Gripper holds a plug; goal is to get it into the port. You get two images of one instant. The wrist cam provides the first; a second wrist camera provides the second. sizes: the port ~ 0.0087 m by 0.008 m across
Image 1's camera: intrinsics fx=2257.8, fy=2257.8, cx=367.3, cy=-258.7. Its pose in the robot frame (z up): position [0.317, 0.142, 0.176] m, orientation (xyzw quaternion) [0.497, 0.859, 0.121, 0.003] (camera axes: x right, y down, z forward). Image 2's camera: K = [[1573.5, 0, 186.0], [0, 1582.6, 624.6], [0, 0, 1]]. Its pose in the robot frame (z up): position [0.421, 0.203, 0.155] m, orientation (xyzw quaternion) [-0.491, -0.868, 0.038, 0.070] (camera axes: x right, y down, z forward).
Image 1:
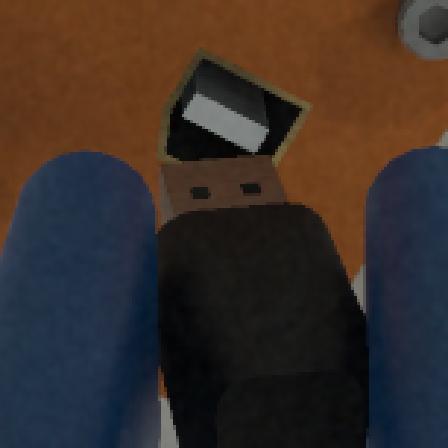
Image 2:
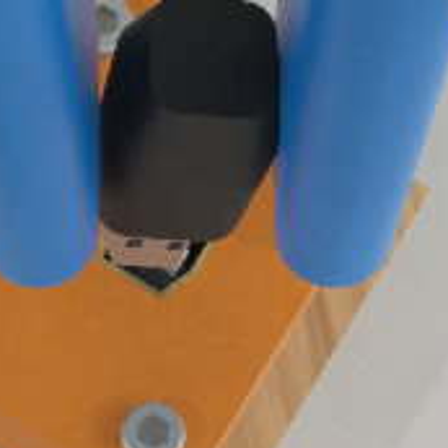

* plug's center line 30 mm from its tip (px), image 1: [284, 420]
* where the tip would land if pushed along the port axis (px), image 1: [209, 156]
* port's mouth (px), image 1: [226, 127]
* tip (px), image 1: [215, 204]
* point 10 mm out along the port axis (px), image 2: [161, 196]
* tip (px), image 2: [145, 226]
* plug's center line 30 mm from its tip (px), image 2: [208, 70]
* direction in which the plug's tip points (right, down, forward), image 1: [-0.20, -0.23, 0.95]
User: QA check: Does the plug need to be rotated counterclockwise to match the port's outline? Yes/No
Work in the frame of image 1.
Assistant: No
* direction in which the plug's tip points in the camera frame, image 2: [-0.17, 0.11, 0.98]
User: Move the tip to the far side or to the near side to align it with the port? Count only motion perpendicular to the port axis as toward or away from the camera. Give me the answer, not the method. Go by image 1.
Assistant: near side
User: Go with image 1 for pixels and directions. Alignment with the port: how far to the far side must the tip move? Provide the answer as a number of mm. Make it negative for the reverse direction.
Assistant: -2.2
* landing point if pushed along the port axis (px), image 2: [139, 263]
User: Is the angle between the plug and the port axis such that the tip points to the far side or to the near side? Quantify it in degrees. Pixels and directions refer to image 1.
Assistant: near side, 2°
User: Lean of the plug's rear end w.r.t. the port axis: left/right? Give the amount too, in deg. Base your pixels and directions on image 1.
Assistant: right, 5°
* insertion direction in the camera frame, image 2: [-0.08, 0.14, 0.99]
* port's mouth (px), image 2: [153, 240]
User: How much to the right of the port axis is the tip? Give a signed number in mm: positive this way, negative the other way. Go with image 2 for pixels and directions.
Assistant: -1.0
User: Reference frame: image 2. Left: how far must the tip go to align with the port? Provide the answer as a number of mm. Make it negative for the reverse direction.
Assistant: -1.0
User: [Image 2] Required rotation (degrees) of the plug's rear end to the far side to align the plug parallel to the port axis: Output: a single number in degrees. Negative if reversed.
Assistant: +1
